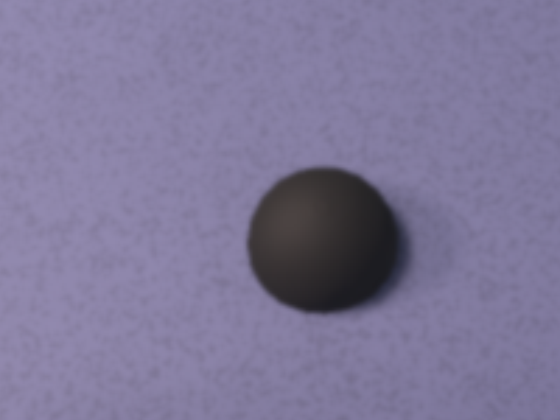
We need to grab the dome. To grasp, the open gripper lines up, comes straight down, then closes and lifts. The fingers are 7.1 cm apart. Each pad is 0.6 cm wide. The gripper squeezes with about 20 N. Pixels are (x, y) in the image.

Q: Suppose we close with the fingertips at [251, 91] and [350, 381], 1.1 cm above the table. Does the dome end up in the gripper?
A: No
